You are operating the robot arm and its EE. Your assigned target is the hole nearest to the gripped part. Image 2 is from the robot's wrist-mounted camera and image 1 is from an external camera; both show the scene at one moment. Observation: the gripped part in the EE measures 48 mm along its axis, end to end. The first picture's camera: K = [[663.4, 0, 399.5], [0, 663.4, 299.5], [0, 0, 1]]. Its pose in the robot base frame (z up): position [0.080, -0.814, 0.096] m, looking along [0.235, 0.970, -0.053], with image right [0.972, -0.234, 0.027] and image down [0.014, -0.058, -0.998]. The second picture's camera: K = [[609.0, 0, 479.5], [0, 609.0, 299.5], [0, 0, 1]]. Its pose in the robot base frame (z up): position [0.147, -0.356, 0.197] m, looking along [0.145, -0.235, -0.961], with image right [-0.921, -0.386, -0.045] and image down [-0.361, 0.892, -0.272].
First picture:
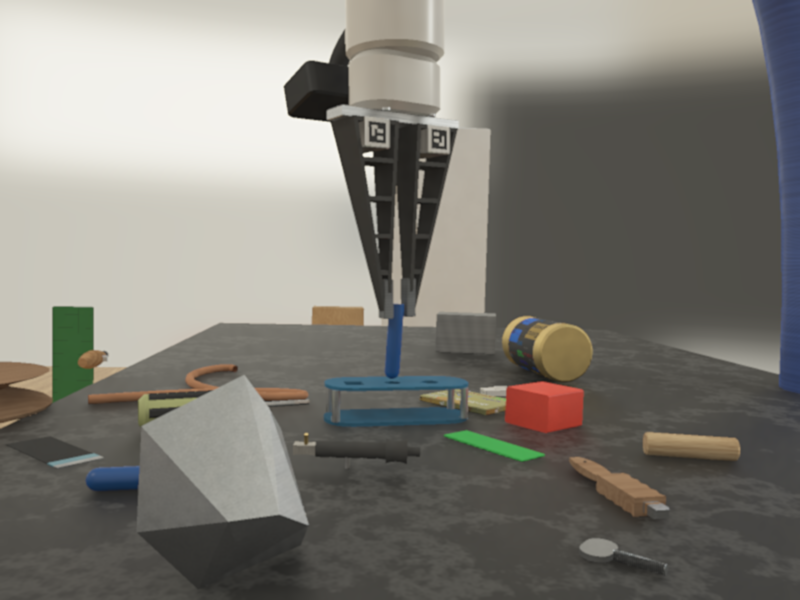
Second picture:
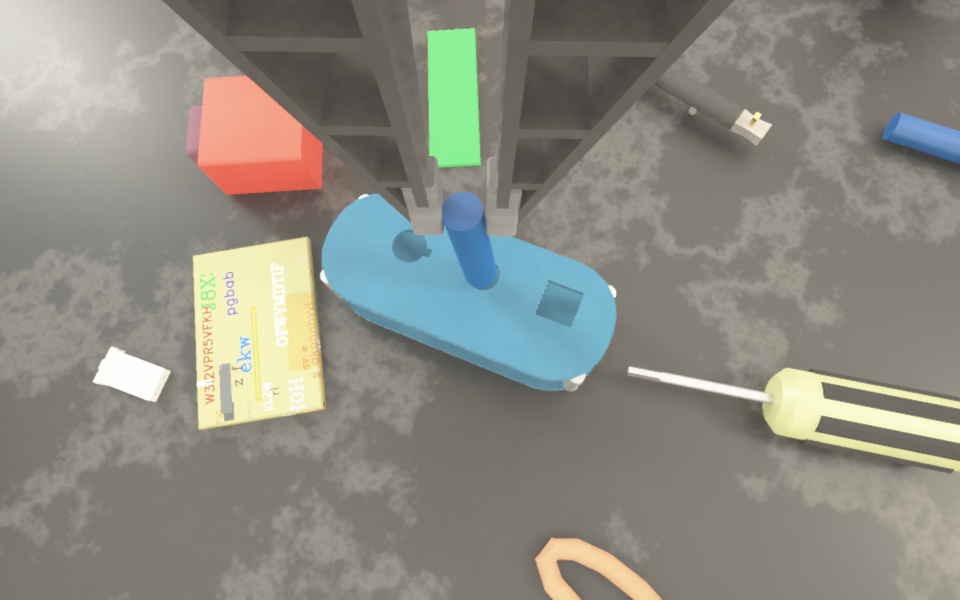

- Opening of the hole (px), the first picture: (392, 382)
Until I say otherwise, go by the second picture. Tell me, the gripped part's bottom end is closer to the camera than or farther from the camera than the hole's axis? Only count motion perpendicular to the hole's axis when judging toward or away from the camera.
Closer
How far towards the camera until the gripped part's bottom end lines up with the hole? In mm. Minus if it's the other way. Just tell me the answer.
-1.5
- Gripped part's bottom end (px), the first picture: (391, 378)
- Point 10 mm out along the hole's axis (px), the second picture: (481, 263)
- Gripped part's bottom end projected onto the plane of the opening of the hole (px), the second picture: (482, 278)
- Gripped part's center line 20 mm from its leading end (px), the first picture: (393, 347)
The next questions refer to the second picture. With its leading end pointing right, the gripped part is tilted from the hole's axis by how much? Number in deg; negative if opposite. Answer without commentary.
3
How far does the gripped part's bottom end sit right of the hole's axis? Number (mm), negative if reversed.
-0.5
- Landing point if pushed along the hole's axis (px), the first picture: (391, 382)
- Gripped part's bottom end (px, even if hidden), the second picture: (481, 276)
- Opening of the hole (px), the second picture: (483, 274)
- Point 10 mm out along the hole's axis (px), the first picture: (392, 366)
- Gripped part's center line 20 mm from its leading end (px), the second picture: (474, 253)
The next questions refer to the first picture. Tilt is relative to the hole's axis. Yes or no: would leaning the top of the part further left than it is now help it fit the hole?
yes
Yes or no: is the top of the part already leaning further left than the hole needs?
no
